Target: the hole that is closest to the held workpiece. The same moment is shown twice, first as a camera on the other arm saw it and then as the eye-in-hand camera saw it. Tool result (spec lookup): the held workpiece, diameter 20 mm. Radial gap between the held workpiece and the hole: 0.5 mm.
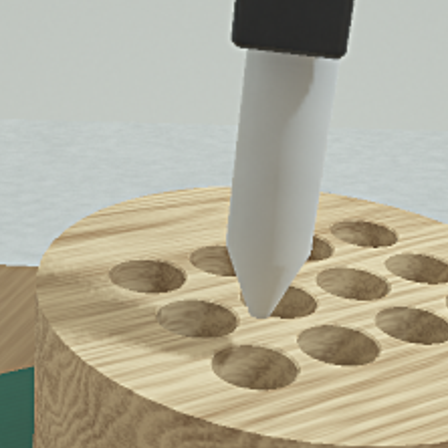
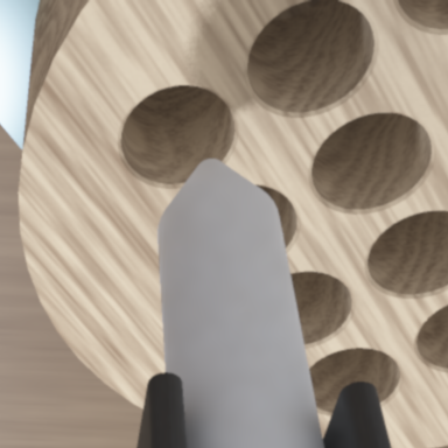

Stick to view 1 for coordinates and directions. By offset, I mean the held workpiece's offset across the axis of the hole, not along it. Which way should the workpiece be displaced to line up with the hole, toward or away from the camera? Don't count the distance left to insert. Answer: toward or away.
toward
